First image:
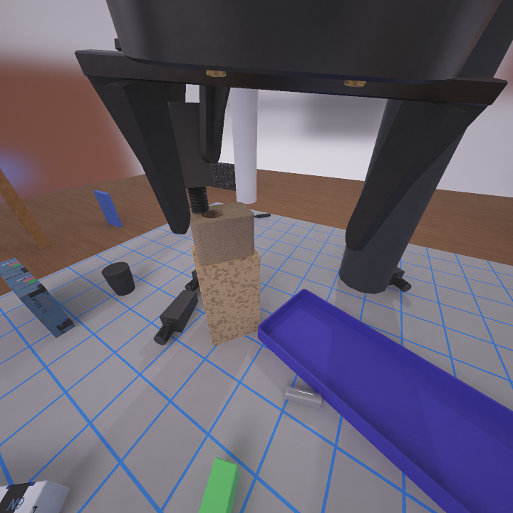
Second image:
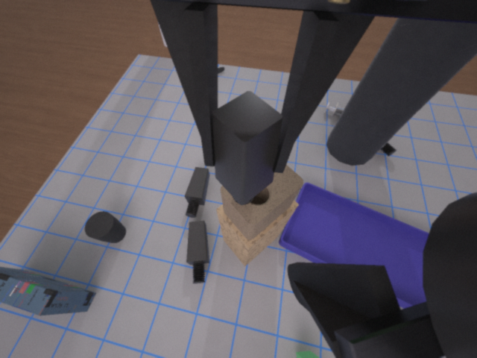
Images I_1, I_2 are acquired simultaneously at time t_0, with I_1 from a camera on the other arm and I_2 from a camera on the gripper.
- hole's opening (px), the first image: x=212, y=213
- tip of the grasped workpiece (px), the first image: x=200, y=211
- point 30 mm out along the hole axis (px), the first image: x=208, y=177
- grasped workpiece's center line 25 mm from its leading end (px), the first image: x=195, y=181
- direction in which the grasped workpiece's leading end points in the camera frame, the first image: [0.00, 0.83, 0.56]
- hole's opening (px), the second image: x=257, y=193
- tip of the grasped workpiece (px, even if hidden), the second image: x=243, y=195
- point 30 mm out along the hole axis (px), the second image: x=261, y=171
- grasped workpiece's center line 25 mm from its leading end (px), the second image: x=244, y=177
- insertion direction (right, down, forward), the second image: [0.02, 0.47, 0.88]
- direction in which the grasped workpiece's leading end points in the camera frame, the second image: [0.02, 0.47, 0.88]
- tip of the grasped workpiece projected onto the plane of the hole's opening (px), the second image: x=243, y=196
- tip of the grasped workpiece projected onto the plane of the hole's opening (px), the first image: x=200, y=213

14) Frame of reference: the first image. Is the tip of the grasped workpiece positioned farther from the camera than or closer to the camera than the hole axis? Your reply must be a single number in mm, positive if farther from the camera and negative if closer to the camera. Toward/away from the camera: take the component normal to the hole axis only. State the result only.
3.7

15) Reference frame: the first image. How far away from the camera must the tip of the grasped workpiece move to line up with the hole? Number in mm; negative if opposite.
-3.7

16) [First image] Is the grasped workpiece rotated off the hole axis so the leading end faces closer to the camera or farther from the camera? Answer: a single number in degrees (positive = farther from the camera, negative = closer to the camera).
0
